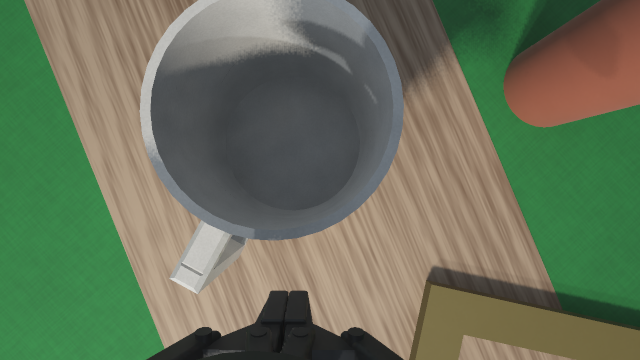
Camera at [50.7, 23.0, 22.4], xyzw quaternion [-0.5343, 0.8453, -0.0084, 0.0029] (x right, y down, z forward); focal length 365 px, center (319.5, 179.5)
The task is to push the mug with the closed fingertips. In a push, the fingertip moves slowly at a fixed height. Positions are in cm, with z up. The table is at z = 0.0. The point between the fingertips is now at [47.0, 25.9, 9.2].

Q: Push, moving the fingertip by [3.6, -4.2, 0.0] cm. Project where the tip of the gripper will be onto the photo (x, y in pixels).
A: [350, 174]

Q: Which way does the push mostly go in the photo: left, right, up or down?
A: up

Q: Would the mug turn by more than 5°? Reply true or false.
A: true

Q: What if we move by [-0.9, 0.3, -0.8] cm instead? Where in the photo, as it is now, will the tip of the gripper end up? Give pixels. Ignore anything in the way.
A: [294, 331]

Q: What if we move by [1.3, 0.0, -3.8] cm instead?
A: [284, 260]
